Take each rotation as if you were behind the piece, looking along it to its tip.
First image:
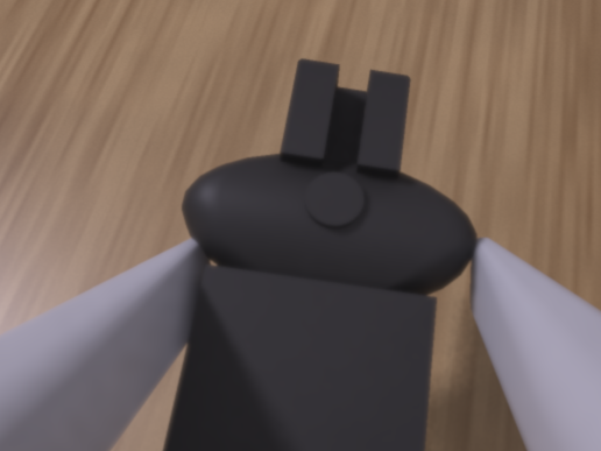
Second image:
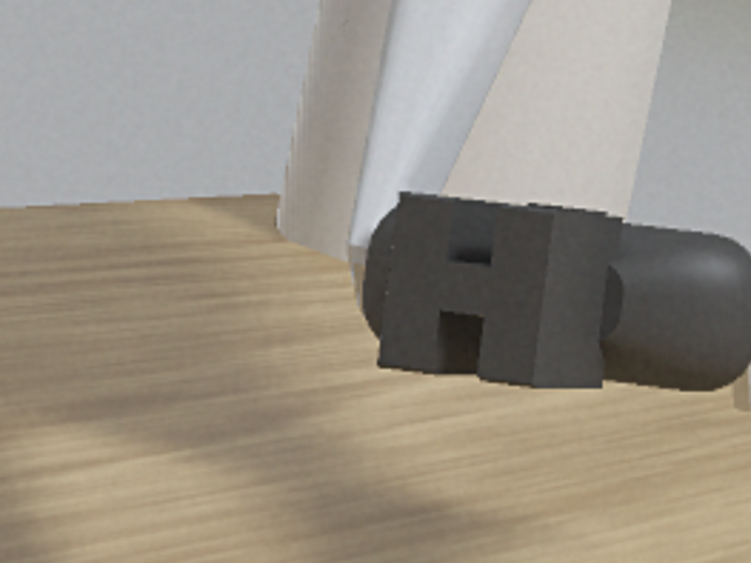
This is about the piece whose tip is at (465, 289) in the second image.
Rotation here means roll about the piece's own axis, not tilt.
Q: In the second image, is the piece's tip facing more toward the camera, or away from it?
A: toward
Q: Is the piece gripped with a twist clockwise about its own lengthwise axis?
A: yes
